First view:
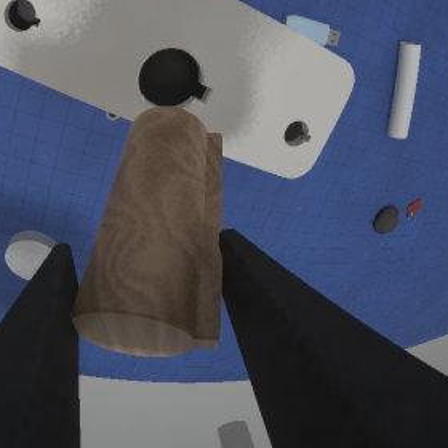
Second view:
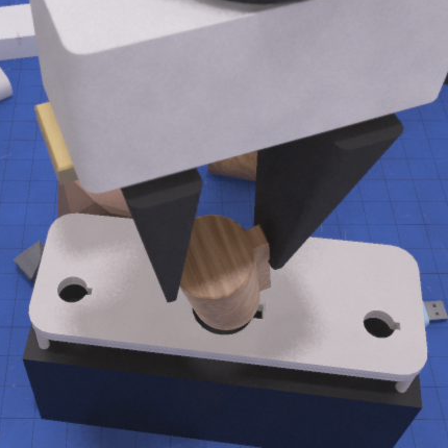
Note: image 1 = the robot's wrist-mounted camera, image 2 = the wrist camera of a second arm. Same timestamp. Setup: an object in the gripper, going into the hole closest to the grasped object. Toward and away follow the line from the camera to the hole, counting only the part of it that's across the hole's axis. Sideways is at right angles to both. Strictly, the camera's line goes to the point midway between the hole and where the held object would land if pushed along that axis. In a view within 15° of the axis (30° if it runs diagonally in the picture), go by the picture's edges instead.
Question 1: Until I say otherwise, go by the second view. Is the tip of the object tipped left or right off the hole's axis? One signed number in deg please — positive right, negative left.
+5.2
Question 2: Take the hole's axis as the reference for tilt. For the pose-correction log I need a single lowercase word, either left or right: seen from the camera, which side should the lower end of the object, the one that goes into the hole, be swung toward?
left
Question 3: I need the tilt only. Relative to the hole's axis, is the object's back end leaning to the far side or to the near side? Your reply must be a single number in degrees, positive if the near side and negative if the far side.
+21.0
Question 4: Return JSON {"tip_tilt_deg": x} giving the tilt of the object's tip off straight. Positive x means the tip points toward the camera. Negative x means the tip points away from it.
{"tip_tilt_deg": -21.0}
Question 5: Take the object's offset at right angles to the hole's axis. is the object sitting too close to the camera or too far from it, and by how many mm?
too close to the camera, 13.8 mm
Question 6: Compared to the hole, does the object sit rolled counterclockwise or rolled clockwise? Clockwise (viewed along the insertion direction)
counterclockwise
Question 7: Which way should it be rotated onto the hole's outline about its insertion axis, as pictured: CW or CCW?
CW
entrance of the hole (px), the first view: (171, 80)
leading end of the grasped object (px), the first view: (168, 138)
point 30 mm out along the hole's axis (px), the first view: (185, 100)
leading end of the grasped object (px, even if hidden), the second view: (225, 296)
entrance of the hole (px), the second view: (222, 306)
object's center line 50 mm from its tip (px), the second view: (216, 269)
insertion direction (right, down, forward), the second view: [0.02, 0.61, 0.79]
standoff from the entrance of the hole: 32.7 mm
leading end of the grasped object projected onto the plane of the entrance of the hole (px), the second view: (220, 334)
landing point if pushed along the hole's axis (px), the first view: (157, 109)
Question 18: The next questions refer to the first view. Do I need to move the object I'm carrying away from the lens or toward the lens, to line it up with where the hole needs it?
I need to move it toward the lens.
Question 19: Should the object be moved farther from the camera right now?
No
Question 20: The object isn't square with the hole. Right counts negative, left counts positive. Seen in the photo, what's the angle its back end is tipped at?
20.1°
